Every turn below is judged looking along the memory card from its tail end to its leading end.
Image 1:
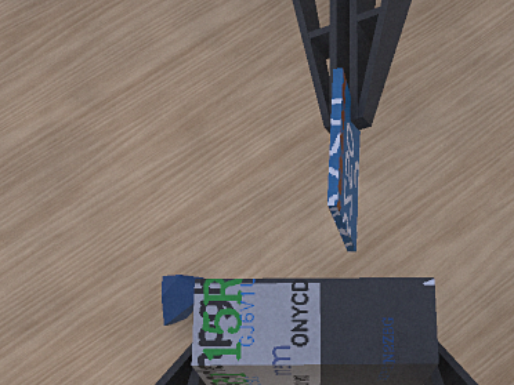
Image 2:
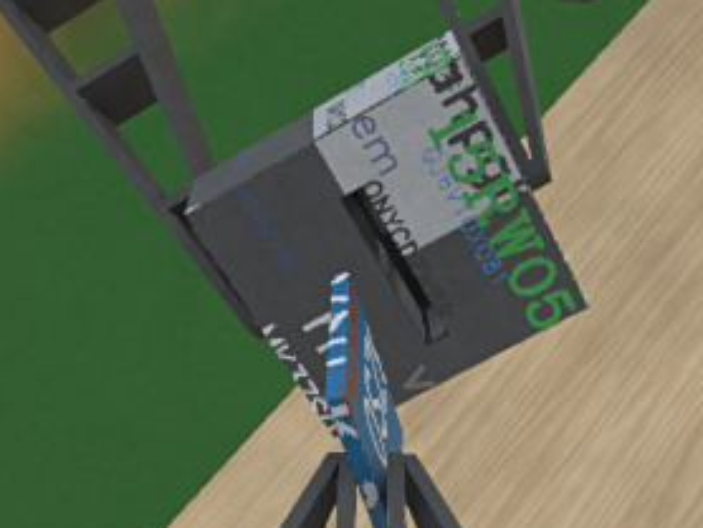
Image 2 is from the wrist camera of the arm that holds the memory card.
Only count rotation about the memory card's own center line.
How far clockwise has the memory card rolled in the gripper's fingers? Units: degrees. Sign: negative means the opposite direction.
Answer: -17

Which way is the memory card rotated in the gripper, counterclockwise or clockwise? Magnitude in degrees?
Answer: 17° counterclockwise
